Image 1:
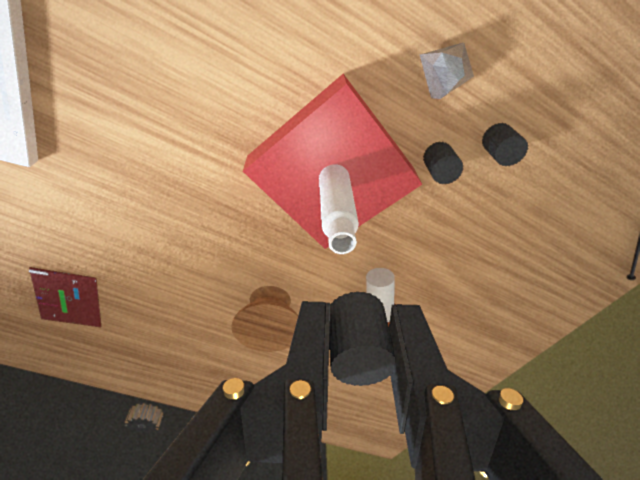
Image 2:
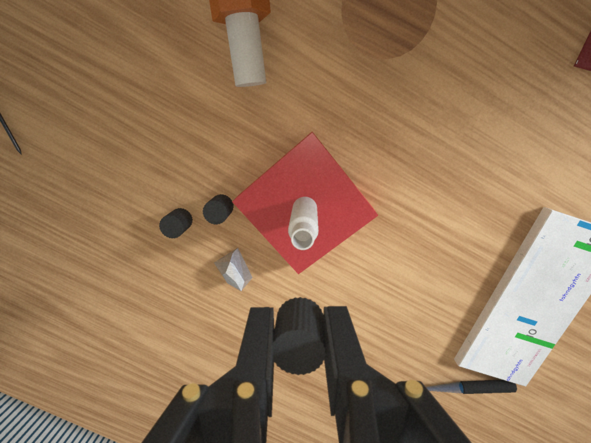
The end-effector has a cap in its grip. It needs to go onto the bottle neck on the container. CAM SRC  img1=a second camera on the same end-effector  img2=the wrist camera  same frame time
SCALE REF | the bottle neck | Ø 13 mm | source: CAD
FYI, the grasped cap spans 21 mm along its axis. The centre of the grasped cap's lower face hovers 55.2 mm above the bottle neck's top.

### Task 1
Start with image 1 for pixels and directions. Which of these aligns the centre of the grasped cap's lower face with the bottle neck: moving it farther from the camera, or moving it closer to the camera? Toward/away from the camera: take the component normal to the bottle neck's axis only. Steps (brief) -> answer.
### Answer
Image 1: leading end at (355, 312), bottle neck at (342, 243)
Image 2: leading end at (300, 317), bottle neck at (302, 239)
Let g be the gap along the axis, d the offset away from image 1's camera, and s the offset to the right in image 1
s ≈ 1.5 mm
In image 1 it looks 23.3 mm out along the axis: 0.61 g + 0.79 d - 0.01 s = 23.3
In image 2 it looks 32.1 mm out along the axis: 0.36 g - 0.91 d + 0.2 s = 32.1
Solving: g = 55.2 mm, d = -13.1 mm
Final answer: Farther
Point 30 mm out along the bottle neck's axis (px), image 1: (348, 288)
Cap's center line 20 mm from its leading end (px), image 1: (362, 363)
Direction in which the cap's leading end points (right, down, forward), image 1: [-0.03, -0.60, 0.80]
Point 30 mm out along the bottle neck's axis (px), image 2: (301, 262)
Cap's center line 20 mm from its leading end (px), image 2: (298, 350)
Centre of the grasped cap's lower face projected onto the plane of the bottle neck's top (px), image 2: (303, 261)
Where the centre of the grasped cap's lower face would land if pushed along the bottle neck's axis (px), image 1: (342, 219)
